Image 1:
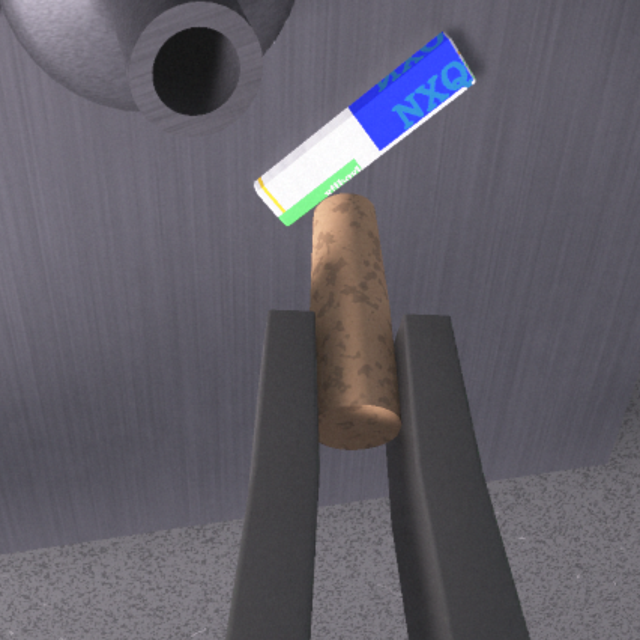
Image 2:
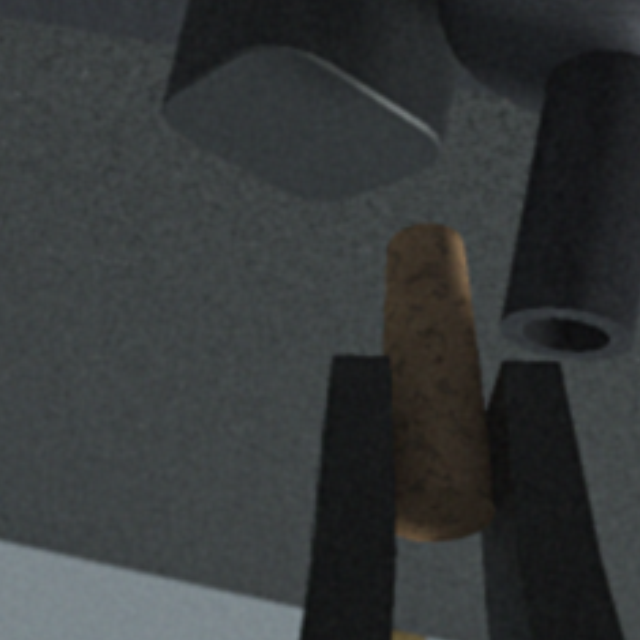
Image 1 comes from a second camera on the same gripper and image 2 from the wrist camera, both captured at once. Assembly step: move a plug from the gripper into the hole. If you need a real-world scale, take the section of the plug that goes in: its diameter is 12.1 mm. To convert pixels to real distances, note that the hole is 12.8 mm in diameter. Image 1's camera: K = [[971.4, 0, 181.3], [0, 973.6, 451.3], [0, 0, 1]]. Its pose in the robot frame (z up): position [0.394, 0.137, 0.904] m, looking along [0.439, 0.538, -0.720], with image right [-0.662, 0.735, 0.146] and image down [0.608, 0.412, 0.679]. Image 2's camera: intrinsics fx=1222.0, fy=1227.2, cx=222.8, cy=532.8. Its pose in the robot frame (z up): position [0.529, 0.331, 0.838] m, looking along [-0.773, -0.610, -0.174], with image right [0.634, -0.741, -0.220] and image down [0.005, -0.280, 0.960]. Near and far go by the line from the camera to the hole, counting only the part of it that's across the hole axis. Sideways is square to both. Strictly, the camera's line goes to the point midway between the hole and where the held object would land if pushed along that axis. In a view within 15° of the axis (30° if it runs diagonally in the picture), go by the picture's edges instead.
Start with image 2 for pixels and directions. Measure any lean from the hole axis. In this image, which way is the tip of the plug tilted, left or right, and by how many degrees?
Left, 12 degrees
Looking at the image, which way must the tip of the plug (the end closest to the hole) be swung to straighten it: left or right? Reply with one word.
right
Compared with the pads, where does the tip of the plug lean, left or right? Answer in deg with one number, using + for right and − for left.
0
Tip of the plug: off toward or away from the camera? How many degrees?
Away, 17°
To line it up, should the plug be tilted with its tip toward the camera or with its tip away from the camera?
Tilt it 17° with its tip toward the camera.
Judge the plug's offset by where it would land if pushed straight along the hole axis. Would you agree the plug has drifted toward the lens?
Yes
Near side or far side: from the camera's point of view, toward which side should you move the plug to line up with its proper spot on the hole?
Far side
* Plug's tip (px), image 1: (344, 214)
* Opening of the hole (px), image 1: (196, 72)
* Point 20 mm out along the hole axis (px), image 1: (220, 134)
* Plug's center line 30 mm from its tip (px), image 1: (352, 371)
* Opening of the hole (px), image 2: (565, 335)
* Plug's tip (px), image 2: (424, 249)
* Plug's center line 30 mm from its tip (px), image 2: (434, 444)
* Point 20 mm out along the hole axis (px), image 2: (542, 464)
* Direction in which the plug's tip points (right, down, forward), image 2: [0.04, -0.88, 0.48]
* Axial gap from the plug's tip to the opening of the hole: 2 mm
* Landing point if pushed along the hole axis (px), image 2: (427, 235)
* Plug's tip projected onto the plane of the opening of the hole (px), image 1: (341, 208)
